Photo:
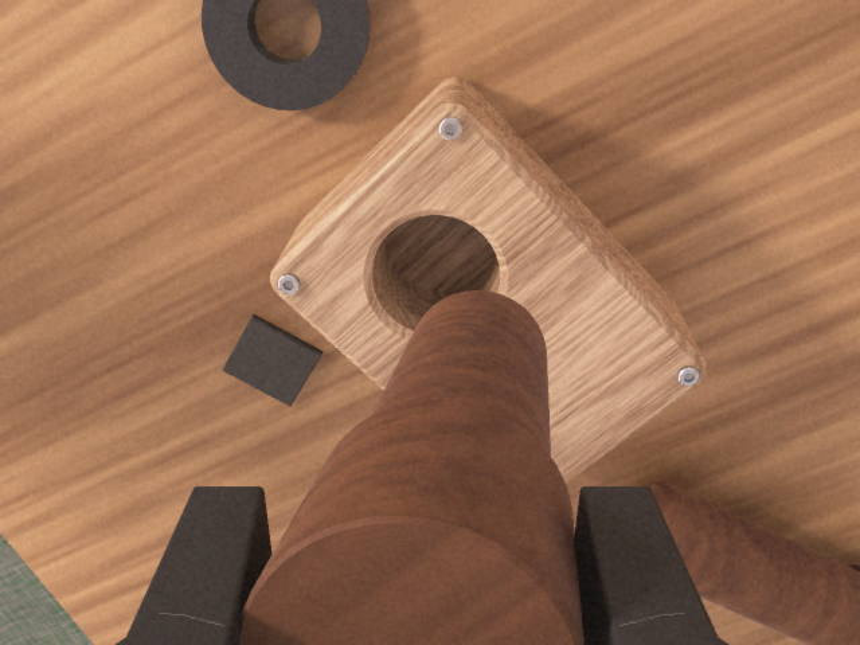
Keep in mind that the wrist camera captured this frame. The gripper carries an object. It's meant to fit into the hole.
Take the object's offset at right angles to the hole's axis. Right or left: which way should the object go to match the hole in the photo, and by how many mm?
Left, 11 mm
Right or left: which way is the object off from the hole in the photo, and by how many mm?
Right, 11 mm
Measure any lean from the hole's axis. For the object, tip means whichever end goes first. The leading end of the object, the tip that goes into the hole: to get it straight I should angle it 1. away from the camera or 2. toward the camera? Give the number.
2
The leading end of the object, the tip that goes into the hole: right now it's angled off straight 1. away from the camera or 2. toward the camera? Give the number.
1
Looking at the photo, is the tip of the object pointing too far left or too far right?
It's pointing too far right.
